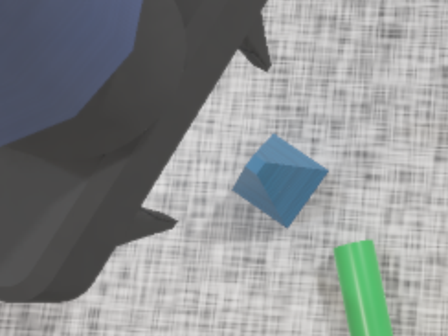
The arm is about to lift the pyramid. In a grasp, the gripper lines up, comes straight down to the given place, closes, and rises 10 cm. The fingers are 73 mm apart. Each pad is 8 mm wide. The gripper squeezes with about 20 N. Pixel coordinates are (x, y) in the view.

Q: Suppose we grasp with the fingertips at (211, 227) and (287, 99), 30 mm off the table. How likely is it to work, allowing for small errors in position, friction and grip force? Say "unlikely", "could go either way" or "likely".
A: likely
